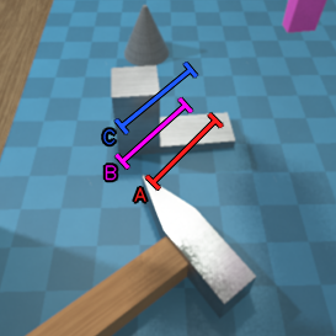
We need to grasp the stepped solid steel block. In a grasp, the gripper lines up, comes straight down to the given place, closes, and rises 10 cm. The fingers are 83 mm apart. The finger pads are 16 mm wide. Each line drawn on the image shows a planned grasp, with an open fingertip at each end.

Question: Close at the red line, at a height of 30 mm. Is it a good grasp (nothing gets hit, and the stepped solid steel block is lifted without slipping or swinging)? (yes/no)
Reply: no
